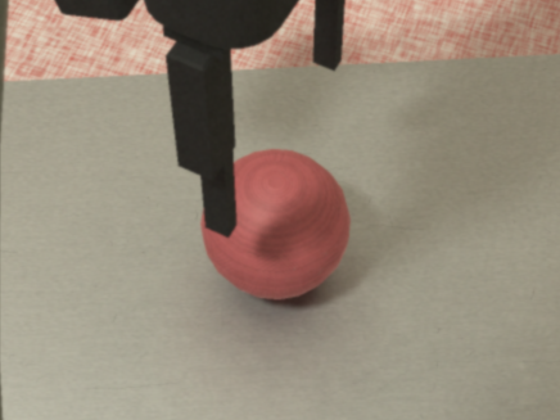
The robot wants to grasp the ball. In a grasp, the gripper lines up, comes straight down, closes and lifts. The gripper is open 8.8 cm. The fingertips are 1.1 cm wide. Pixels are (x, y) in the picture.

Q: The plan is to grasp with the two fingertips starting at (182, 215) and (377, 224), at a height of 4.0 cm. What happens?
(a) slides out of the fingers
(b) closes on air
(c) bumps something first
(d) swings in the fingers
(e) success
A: e
